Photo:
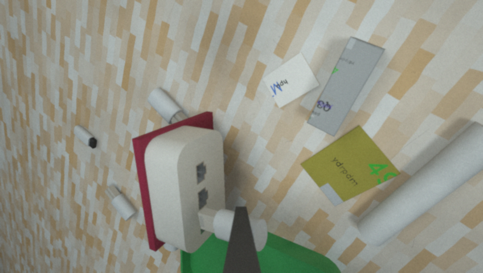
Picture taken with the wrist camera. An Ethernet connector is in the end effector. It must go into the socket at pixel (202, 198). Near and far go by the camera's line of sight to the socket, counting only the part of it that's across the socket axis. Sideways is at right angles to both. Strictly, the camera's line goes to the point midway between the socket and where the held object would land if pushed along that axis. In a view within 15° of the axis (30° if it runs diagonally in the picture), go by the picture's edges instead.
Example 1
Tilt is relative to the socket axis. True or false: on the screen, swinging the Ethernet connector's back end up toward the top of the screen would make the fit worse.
True
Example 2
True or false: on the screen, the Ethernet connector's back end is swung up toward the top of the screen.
True
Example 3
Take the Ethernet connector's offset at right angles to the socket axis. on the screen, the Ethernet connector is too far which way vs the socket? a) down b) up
a
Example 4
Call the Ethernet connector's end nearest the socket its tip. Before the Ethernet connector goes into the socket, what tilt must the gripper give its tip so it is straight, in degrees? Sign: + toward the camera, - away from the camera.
+9°
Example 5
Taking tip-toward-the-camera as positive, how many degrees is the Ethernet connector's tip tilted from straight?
-9 degrees
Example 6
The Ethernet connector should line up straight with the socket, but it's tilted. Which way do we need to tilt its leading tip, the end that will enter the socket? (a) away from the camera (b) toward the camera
b
